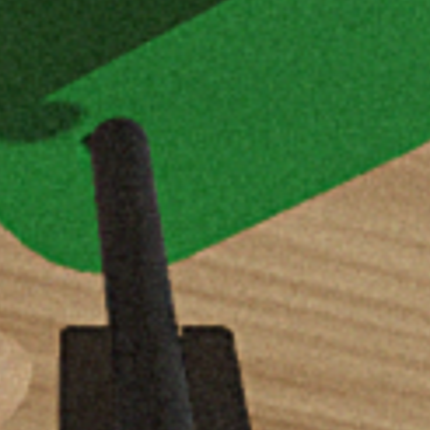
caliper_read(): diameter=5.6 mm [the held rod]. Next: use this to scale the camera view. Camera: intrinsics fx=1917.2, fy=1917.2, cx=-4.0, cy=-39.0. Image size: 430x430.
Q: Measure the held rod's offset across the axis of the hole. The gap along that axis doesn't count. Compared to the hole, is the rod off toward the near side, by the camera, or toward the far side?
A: Toward the near side, 5.0 mm.

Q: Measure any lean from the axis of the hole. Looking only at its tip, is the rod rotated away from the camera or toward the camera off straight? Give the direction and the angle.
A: Away from the camera, 17.3°

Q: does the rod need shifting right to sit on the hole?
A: no

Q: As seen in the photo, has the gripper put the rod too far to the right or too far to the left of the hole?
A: It has put it too far to the right.

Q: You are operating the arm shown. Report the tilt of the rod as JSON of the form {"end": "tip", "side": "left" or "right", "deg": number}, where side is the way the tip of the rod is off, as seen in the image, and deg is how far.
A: {"end": "tip", "side": "left", "deg": 1.6}

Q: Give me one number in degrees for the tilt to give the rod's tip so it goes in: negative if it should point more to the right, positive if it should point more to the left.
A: -1.6°

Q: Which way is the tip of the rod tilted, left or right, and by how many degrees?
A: Left, 1.6 degrees
